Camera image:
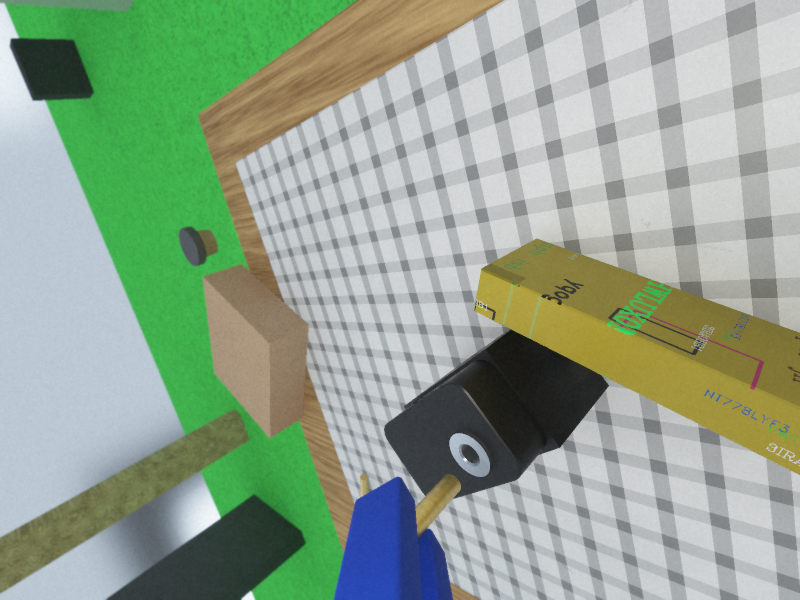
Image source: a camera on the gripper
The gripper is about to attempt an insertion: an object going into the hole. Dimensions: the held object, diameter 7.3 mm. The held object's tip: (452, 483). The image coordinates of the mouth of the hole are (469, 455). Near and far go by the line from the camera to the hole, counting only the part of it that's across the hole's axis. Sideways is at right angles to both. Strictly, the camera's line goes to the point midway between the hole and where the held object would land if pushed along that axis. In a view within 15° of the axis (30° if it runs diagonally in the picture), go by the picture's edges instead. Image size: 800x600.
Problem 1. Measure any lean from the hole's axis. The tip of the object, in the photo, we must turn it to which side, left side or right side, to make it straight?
right

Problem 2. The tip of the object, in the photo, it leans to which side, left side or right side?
left

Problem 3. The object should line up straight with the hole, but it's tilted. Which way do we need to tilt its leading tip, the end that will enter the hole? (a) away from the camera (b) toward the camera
b

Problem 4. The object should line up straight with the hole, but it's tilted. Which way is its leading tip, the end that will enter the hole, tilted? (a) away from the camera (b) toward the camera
a
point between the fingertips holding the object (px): (400, 528)
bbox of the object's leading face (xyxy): [443, 473, 460, 492]
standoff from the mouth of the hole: 13 mm
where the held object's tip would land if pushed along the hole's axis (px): (473, 461)
